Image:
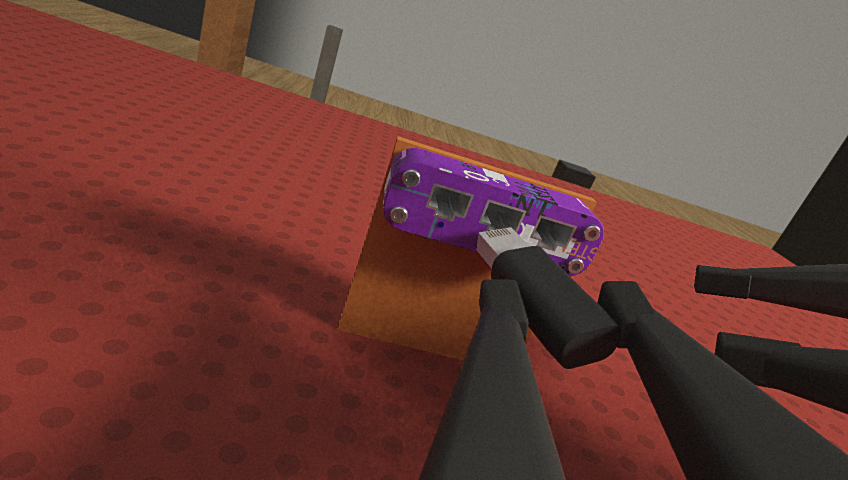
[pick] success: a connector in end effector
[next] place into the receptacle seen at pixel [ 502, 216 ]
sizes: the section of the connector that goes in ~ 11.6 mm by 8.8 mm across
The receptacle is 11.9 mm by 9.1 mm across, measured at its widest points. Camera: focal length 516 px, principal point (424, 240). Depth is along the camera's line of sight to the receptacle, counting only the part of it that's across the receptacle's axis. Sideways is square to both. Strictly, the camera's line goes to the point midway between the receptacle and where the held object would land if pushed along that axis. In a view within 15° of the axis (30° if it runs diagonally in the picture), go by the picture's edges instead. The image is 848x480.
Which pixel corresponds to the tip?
(493, 238)
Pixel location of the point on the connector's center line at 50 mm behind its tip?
(587, 342)
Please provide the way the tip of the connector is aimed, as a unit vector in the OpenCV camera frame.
[-0.35, -0.51, 0.78]
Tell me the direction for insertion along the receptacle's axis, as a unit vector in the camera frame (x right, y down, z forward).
[-0.05, -0.42, 0.91]
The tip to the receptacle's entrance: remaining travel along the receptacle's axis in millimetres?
4.7 mm
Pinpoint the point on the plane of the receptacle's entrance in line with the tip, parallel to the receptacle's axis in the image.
(491, 232)
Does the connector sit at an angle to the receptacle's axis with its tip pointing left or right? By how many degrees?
Left, 12°
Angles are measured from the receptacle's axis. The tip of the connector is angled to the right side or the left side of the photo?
It is angled to the left side.
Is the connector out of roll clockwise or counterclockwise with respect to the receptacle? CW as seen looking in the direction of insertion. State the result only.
Counterclockwise
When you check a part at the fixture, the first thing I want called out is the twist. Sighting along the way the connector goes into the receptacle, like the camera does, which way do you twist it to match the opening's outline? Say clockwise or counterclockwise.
clockwise
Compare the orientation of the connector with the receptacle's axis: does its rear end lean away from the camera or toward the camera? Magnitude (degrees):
Away, 15°
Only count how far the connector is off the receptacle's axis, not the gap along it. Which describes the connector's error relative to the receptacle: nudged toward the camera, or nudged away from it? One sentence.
It's nudged away from the camera.
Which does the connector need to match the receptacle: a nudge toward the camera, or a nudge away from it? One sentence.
It needs a nudge toward the camera.
